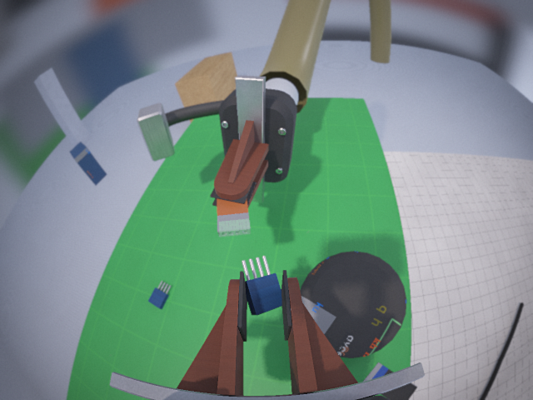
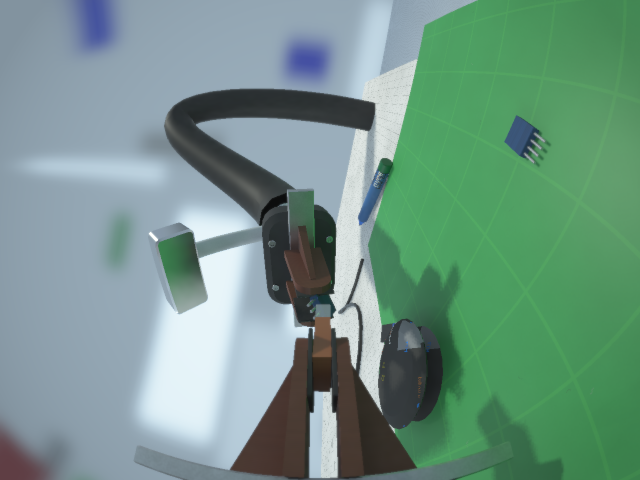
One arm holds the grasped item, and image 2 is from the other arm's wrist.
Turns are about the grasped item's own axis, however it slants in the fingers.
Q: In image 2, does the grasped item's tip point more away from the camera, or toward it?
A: toward
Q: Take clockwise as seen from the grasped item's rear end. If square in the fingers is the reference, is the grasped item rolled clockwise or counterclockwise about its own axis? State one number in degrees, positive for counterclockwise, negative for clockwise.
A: -32
